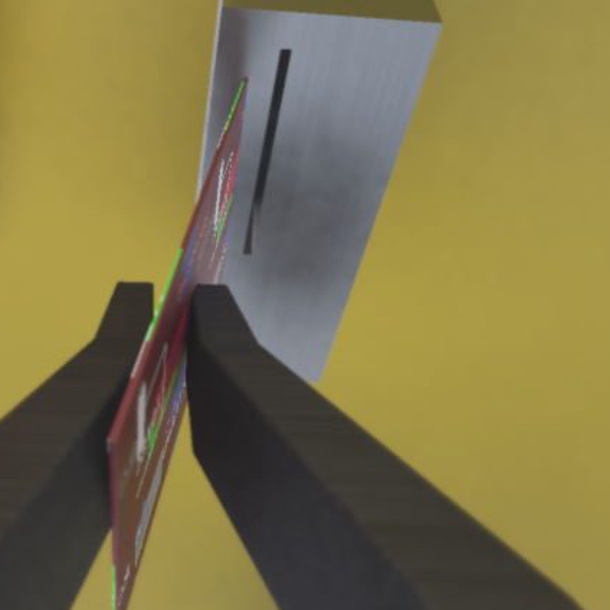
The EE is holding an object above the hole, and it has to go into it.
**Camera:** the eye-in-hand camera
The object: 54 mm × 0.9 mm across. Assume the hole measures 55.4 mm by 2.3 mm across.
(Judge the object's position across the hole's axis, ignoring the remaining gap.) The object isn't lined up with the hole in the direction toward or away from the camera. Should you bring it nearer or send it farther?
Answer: Farther

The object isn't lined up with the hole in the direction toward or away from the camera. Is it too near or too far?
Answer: Too near

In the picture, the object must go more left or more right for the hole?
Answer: More right

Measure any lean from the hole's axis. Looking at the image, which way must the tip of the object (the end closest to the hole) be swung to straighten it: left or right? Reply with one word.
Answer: left

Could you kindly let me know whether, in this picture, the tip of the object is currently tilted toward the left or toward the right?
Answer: The tip is tilted toward the right.
